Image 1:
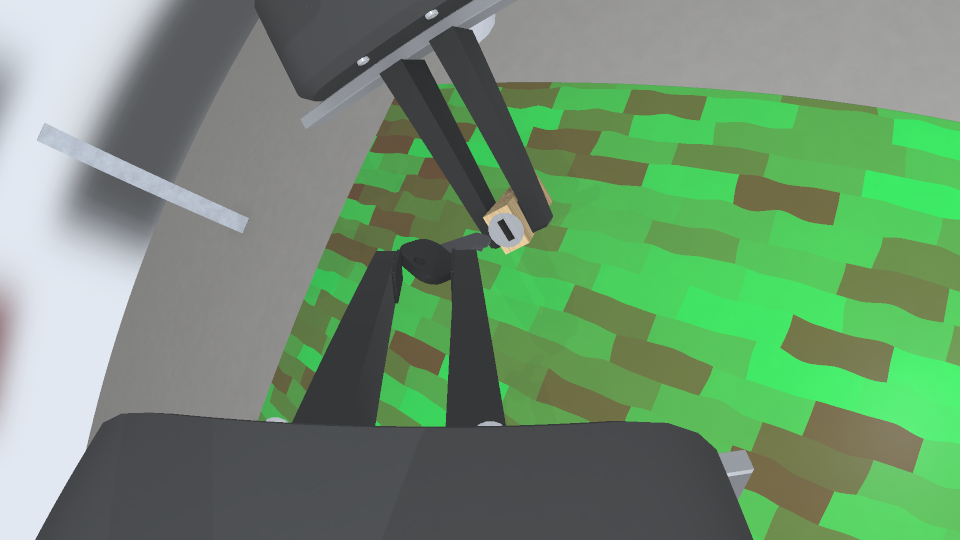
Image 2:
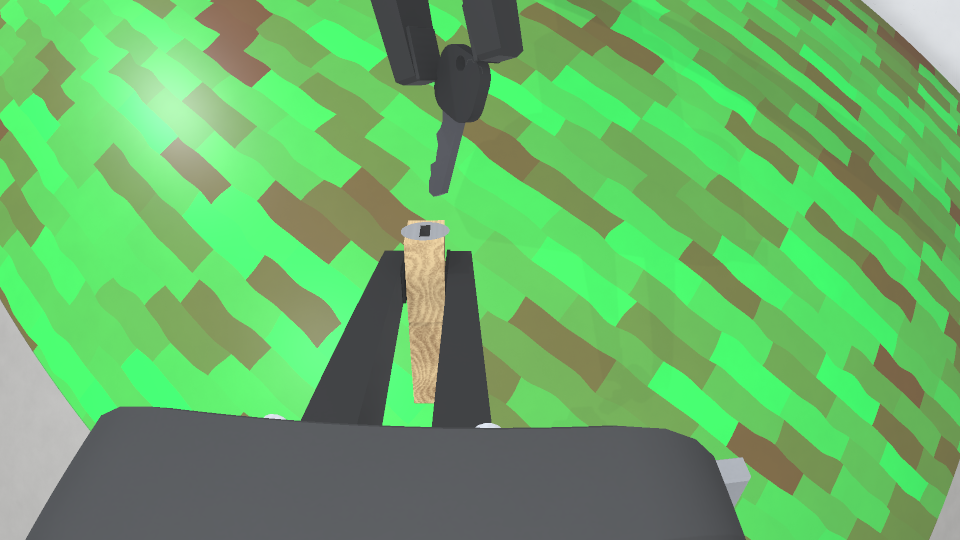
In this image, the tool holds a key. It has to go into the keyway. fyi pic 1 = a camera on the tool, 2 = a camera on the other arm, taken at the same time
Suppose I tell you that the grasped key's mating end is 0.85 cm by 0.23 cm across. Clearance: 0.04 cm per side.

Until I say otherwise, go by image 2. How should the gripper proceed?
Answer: Swing the key's back end 11.8° left and 16.0° away from the camera, pivoting on its tip. Twist it 33.9° clockwise, as seen from its back end. Move the key 3.0 mm left and 2.5 mm away from the camera. Then push it straight in.

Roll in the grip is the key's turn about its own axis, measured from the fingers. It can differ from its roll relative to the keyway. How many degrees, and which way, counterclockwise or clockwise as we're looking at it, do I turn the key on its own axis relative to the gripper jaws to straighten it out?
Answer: 27.1 degrees counterclockwise
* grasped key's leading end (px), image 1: [488, 239]
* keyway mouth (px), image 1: [506, 230]
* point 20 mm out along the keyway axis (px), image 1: [492, 248]
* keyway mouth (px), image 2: [425, 230]
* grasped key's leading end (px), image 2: [434, 193]
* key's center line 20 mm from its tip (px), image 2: [449, 131]
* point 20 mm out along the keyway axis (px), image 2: [423, 165]
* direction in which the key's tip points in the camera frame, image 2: [-0.23, 0.74, 0.63]
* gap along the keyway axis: 12.2 mm
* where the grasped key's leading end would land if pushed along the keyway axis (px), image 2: [435, 233]
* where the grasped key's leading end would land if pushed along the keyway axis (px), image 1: [496, 228]
